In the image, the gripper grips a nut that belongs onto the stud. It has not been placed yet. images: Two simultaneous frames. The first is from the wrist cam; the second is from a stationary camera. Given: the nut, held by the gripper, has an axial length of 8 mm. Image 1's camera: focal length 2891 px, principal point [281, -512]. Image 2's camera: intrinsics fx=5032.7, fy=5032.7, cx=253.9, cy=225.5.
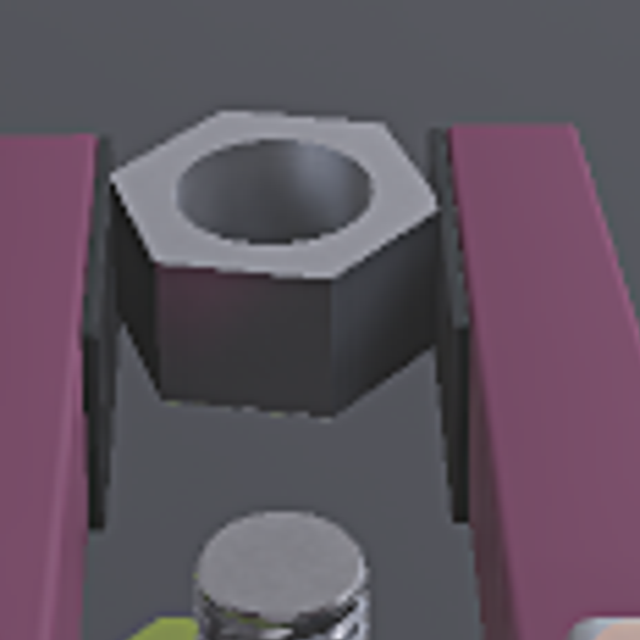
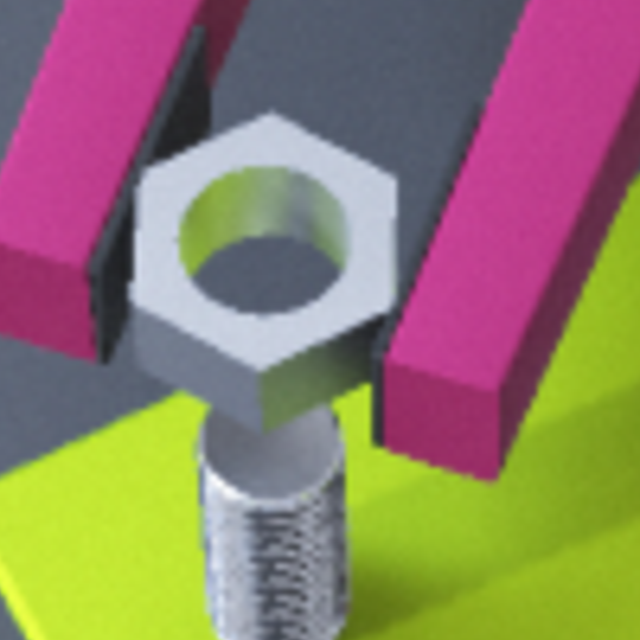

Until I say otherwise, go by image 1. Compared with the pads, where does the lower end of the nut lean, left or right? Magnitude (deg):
0°
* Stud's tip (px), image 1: [280, 562]
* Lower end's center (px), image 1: [277, 328]
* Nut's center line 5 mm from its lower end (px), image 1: [275, 247]
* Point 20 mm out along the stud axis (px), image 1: [274, 251]
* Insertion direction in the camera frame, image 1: [0.02, 0.96, 0.29]
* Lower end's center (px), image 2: [268, 308]
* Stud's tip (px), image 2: [270, 439]
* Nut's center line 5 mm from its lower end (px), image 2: [266, 268]
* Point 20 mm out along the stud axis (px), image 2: [262, 286]
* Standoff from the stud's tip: 15.8 mm
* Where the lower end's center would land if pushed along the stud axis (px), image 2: [273, 427]
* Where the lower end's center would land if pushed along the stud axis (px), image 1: [282, 572]
